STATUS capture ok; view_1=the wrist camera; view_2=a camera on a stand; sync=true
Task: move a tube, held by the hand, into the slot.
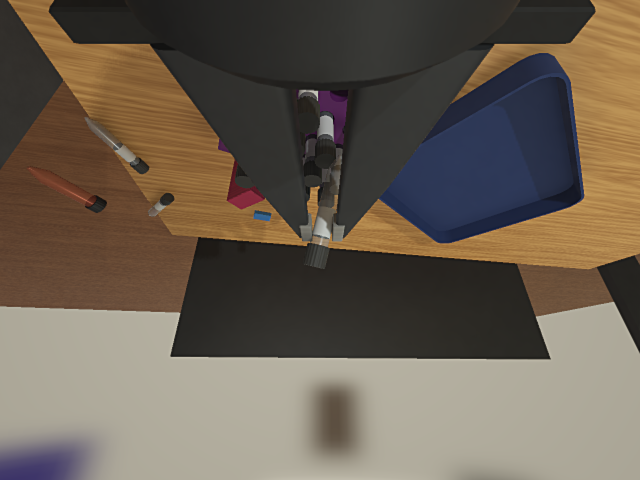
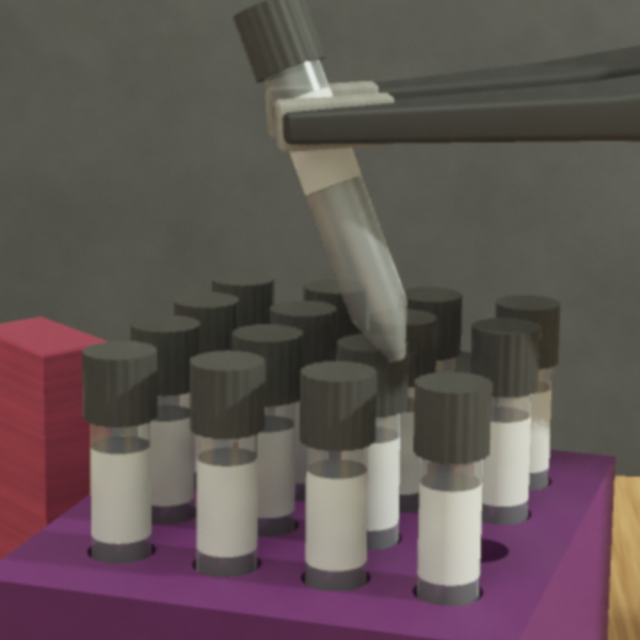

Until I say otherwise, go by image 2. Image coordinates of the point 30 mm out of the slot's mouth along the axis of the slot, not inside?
(480, 392)
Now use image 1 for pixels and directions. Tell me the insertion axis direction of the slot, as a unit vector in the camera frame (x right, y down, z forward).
[0.00, -0.90, 0.44]
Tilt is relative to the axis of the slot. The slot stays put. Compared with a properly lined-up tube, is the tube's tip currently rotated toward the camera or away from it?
The tip is rotated 18° toward the camera.
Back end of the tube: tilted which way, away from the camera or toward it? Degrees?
Away from the camera, 18°
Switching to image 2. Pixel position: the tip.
(397, 360)
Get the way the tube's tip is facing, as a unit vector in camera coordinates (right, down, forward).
[0.34, 0.94, 0.01]
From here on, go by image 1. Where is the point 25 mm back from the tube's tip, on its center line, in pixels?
(330, 196)
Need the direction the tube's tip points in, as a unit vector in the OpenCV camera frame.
[0.23, -0.97, 0.11]
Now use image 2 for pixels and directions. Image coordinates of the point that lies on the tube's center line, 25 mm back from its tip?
(349, 228)
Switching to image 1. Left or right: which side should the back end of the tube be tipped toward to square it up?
Right
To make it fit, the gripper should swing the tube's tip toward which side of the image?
Left
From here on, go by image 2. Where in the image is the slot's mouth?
(475, 550)
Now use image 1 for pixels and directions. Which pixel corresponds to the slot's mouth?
(339, 92)
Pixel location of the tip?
(340, 156)
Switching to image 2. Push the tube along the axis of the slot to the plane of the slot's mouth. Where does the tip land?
(393, 553)
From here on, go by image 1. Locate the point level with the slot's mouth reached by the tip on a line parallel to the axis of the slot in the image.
(338, 114)
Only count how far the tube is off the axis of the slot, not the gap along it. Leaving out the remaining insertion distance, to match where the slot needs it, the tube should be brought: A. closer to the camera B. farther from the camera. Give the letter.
A
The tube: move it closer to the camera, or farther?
Closer
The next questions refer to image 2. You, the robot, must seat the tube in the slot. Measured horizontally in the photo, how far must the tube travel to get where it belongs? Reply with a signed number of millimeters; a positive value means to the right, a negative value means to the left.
+14.9 mm
